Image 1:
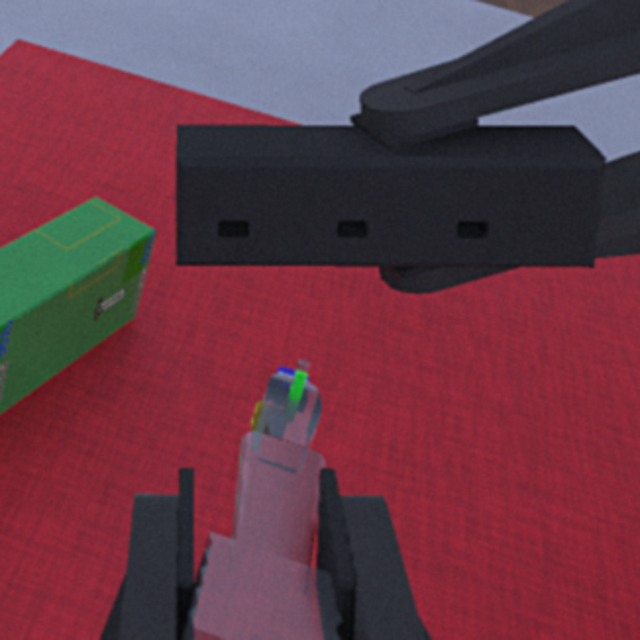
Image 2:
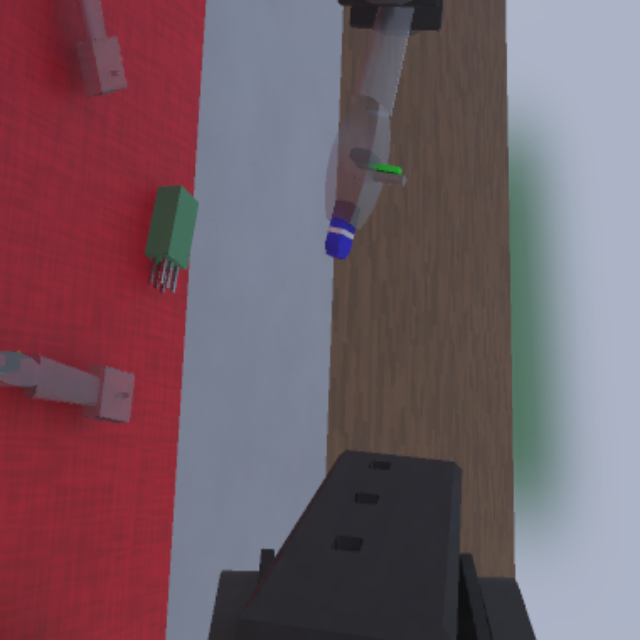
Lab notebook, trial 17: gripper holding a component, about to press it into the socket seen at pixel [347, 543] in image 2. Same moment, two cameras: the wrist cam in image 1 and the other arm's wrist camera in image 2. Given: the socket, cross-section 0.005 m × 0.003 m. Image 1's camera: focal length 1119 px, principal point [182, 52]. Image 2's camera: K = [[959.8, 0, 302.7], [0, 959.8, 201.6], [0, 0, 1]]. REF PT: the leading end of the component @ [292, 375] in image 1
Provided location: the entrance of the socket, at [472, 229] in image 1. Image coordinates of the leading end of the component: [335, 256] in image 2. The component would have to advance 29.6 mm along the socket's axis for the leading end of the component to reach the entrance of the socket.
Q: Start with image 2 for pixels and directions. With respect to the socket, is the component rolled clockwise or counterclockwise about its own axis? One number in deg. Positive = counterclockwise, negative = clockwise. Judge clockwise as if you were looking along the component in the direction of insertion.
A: -15
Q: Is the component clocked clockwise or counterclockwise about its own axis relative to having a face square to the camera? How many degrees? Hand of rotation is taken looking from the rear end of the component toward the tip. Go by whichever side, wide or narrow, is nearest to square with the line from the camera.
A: 23° clockwise
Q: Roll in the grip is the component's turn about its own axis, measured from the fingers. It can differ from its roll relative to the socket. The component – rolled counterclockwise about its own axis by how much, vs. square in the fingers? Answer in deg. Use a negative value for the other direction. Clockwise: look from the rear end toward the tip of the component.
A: -16
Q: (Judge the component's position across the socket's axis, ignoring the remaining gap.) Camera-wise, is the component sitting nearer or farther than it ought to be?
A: farther
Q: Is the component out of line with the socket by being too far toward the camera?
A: No
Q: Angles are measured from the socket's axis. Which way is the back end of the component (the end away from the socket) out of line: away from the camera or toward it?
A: Away from the camera
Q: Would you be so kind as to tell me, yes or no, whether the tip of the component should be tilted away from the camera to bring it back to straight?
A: Yes
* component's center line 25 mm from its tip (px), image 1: [281, 465]
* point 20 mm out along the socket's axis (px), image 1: [506, 290]
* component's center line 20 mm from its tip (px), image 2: [369, 121]
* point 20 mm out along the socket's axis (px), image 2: [360, 353]
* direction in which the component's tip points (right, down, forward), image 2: [-0.24, 0.96, -0.14]
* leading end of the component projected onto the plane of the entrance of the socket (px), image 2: [320, 470]
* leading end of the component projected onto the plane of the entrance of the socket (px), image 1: [277, 273]
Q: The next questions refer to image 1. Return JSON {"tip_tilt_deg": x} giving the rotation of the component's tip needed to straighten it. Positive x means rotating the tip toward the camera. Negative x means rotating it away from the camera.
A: {"tip_tilt_deg": 11}
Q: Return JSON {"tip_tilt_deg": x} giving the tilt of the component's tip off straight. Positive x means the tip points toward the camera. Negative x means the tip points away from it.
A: {"tip_tilt_deg": -11}
